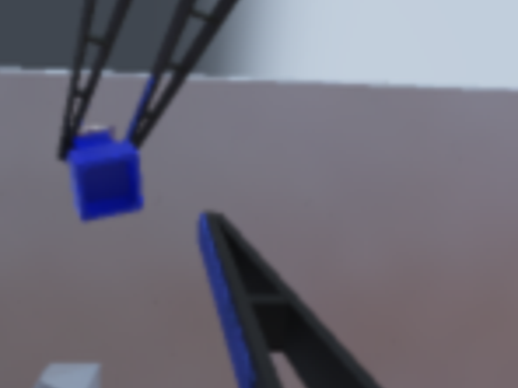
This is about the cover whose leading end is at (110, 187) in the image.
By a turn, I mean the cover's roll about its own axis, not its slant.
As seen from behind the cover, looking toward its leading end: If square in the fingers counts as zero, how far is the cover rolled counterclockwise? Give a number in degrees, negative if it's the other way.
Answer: -28
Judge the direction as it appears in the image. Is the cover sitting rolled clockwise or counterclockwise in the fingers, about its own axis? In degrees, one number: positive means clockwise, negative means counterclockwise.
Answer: -28
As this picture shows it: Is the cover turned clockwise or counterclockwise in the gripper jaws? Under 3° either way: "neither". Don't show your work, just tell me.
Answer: counterclockwise
